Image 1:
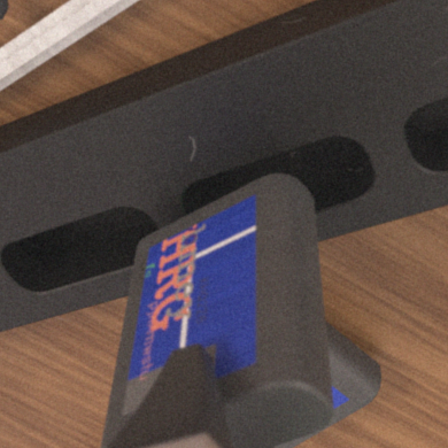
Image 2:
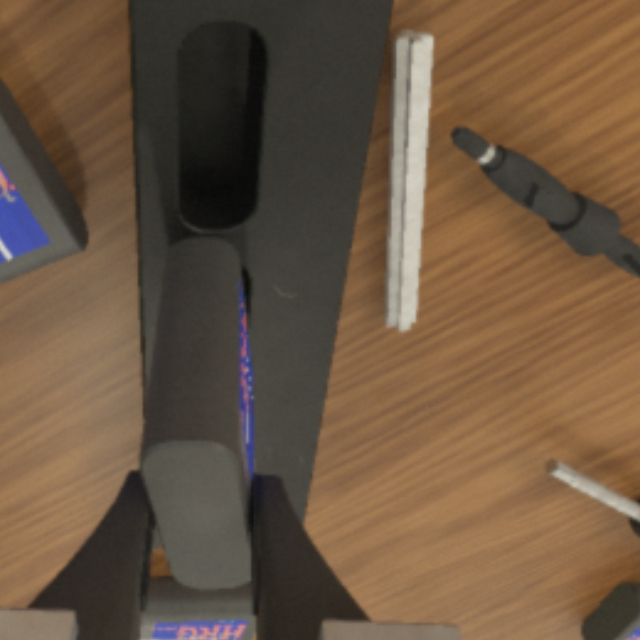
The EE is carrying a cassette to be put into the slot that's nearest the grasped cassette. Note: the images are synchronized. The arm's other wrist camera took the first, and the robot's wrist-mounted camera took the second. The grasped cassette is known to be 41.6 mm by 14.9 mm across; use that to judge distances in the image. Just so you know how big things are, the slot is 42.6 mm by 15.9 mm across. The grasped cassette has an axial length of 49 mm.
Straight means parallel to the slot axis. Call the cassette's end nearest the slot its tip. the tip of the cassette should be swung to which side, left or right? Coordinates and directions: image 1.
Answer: right
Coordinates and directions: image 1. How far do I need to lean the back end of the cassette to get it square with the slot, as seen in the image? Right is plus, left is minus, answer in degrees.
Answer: -8°
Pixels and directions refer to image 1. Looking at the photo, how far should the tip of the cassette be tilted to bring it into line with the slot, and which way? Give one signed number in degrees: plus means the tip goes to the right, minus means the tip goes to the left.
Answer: 8°
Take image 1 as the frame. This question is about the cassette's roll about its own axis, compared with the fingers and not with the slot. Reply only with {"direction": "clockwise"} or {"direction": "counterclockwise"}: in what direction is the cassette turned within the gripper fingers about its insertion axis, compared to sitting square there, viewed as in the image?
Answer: {"direction": "counterclockwise"}
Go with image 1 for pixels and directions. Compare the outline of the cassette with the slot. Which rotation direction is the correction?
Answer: Clockwise
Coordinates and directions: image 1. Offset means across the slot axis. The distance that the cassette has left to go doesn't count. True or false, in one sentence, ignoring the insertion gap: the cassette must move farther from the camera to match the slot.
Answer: False, it must not move farther from the camera.
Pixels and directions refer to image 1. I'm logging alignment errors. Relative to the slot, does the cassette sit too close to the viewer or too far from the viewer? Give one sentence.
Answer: It sits too far from the viewer.
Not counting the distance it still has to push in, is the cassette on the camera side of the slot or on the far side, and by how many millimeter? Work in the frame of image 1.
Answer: On the far side, 8.1 mm.
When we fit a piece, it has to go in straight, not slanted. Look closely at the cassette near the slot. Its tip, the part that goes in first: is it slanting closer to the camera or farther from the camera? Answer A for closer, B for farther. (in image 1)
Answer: A
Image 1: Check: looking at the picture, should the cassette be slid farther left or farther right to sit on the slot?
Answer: Farther right
